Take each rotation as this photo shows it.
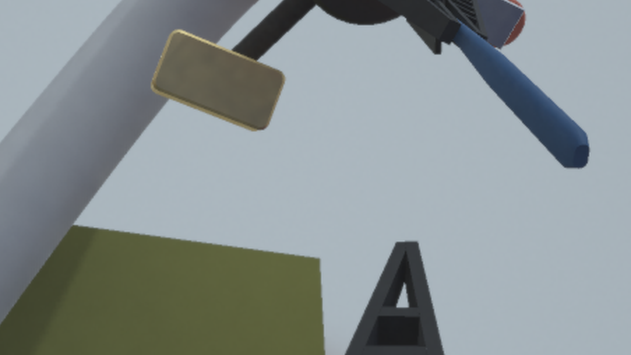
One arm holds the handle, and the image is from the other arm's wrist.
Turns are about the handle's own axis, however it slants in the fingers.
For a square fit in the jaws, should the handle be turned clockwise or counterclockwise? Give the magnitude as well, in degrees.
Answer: 28.6° clockwise
